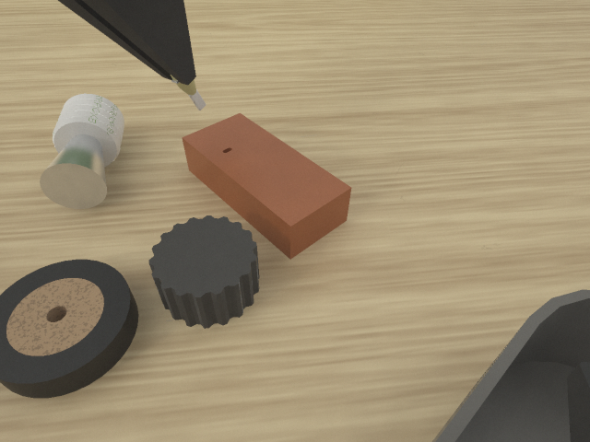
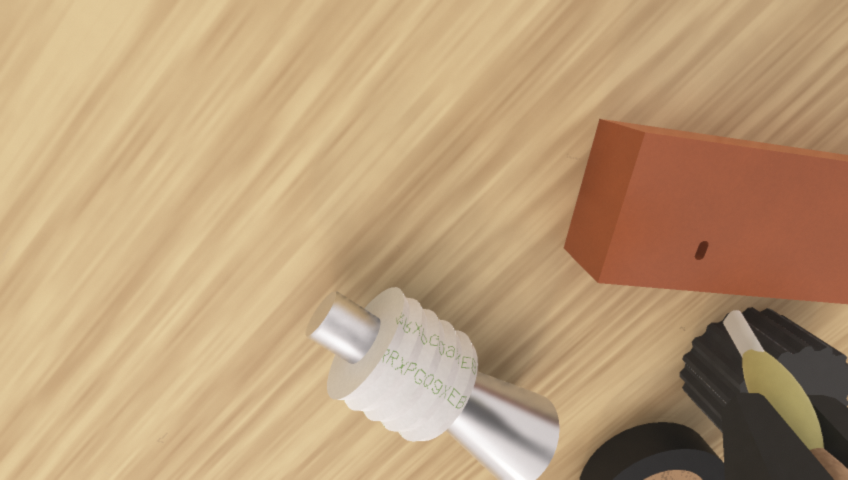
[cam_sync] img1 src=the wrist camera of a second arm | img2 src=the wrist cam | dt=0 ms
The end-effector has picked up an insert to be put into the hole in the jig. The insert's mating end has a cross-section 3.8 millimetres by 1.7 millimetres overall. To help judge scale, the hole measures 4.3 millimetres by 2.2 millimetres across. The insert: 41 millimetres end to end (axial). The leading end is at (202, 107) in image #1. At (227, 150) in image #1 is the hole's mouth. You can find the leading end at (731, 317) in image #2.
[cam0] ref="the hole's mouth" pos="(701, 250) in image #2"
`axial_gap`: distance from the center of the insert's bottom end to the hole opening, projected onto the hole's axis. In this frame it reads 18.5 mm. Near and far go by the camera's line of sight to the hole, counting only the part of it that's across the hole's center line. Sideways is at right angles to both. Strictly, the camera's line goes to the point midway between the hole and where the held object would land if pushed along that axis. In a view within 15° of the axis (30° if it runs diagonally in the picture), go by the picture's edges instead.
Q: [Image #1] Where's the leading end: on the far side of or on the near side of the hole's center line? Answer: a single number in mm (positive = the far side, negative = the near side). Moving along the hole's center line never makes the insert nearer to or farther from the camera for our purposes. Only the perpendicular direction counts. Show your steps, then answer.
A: Image #1: leading end at (202, 107), hole at (227, 150)
Image #2: leading end at (731, 317), hole at (701, 250)
Let g be the gap along the axis, d the offset away from image #1's camera, and s the offset to the right in image #1
s ≈ -7.2 mm
In image #1 it looks 16.9 mm out along the axis: 0.81 g + 0.58 d + 0.01 s = 16.9
In image #2 it looks 9.7 mm out along the axis: 0.69 g - 0.71 d + 0.11 s = 9.7
Solving: g = 18.6 mm, d = 3.3 mm
Answer: +3.3
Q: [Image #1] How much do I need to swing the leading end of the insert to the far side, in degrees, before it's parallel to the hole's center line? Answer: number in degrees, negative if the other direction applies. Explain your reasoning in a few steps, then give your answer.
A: Leading end at (202, 107)
10 mm back along its center line: (188, 86)
If it were straight, that would be at (198, 82)
The difference has a component of 1.4 px to the near side
At about 1.32 px/mm, that's 1.4 / 1.32 = 1.1 mm
Its tail end leans asin(1.1 / 10) = 6° that way, so its leading end points to the far side
Answer: -6
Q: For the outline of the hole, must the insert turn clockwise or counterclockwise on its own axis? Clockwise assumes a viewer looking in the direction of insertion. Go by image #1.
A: clockwise
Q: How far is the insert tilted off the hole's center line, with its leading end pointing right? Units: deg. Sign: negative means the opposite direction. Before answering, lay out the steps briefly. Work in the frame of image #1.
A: Leading end at (202, 107)
10 mm back along its center line: (188, 86)
If it were straight, that would be at (198, 82)
The difference has a component of 10.1 px left
At about 2.85 px/mm, that's 10.1 / 2.85 = 3.5 mm
Its tail end leans asin(3.5 / 10) = 20° that way, so its leading end points right
Answer: +20
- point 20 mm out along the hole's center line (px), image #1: (221, 106)
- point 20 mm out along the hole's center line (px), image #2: (784, 300)
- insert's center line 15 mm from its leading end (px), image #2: (780, 402)
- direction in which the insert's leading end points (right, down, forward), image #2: [0.03, -0.67, 0.74]
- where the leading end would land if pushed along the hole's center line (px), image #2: (665, 268)
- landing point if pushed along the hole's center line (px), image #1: (208, 147)
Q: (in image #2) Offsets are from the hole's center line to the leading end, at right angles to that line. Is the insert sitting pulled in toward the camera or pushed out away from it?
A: Pulled in toward the camera, 4.1 mm.
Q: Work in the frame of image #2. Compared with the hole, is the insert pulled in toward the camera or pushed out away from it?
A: Pulled in
